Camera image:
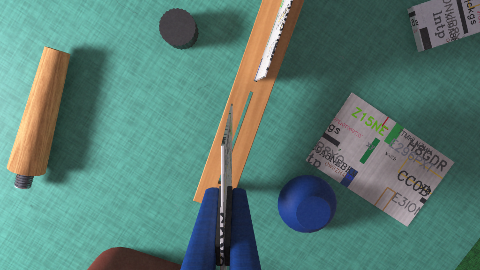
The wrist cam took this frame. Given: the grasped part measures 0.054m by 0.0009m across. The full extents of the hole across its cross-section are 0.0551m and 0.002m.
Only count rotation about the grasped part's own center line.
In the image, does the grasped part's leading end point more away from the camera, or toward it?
Away
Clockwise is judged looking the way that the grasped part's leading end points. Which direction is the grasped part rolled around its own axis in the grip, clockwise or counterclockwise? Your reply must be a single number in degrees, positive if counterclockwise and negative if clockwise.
0
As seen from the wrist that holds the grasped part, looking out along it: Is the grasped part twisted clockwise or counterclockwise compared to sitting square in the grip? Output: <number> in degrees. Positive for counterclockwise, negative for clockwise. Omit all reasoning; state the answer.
0
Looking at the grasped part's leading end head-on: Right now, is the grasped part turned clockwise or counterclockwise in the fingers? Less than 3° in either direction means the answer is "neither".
neither
